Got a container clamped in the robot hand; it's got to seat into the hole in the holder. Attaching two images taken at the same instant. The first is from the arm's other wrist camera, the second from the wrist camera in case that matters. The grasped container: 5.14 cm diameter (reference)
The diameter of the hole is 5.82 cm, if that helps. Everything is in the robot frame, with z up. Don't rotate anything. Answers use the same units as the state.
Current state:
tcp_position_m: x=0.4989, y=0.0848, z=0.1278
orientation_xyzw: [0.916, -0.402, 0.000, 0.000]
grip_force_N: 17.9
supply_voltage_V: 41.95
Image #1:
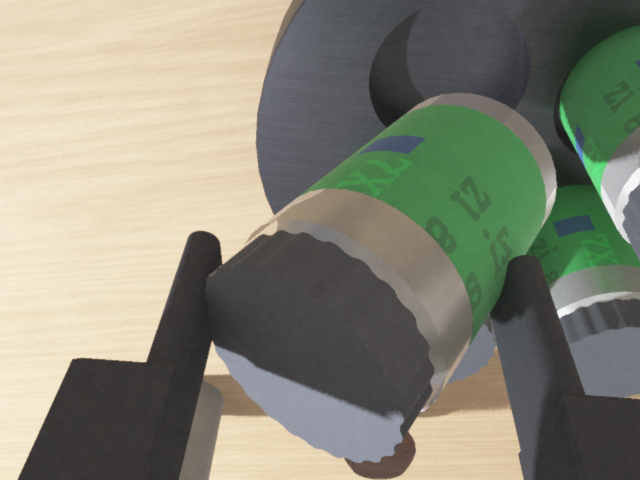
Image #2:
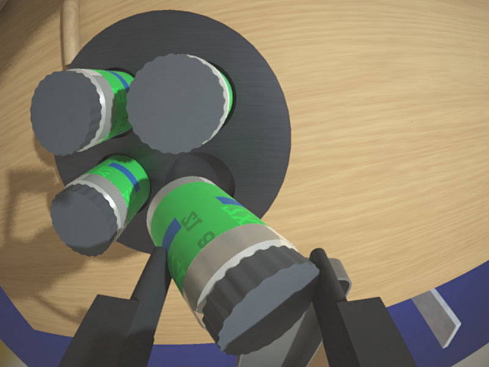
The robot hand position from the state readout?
x=0.4989, y=0.0848, z=0.1278
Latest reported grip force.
17.9 N
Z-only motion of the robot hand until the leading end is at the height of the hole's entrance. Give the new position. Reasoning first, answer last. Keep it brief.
Now at x=0.4989, y=0.0848, z=0.1278
Move by x=0.0000, y=0.0000, z=-0.0525
x: 0.4989 + 0.0000 = 0.4989
y: 0.0848 + 0.0000 = 0.0848
z: 0.1278 - 0.0525 = 0.0753
So: x=0.4989, y=0.0848, z=0.0753
